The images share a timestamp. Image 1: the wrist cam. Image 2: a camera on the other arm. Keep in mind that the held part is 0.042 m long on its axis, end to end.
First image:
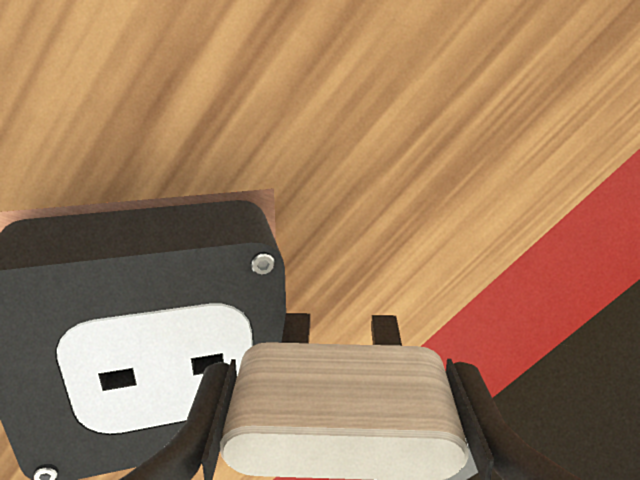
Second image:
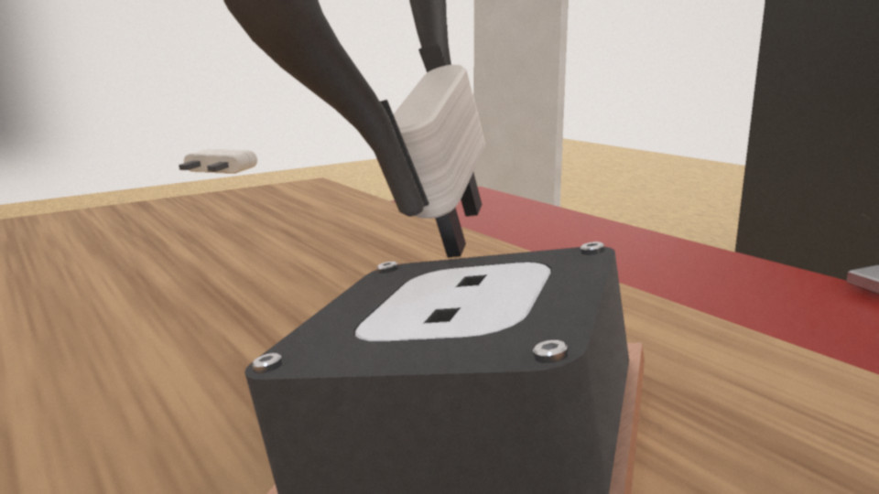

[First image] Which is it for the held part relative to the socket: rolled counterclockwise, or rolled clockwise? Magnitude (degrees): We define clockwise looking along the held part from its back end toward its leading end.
0°
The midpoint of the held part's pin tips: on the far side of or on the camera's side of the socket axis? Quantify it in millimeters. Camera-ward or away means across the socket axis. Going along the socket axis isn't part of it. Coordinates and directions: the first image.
camera's side, 5.7 mm
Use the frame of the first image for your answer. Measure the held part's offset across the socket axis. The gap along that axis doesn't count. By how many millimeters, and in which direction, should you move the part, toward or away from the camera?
5.7 mm away from the camera
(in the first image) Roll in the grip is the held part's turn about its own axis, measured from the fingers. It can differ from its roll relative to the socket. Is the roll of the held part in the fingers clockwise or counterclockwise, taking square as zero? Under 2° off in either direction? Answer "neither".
neither
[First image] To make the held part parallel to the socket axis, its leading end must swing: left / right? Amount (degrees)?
left, 17°
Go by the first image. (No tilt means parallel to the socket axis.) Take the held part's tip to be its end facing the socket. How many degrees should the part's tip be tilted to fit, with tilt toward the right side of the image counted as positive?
-17°
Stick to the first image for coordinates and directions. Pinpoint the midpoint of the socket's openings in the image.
(163, 371)
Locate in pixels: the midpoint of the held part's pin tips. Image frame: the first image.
(340, 319)
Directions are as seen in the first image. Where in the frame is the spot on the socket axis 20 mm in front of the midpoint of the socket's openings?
(161, 433)
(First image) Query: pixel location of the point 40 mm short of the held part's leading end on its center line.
(343, 450)
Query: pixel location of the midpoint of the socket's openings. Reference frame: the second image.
(457, 296)
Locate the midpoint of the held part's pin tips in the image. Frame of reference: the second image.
(466, 231)
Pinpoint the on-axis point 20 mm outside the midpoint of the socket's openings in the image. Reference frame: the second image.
(441, 209)
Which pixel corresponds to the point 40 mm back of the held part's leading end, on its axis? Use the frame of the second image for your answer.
(428, 99)
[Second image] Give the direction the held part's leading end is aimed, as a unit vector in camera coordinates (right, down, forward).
[0.26, 0.84, 0.48]
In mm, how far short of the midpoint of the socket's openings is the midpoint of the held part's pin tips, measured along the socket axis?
4.1 mm
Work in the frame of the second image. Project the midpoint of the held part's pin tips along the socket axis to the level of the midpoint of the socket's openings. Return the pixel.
(468, 244)
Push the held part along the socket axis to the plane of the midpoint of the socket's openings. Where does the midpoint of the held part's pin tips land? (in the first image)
(336, 310)
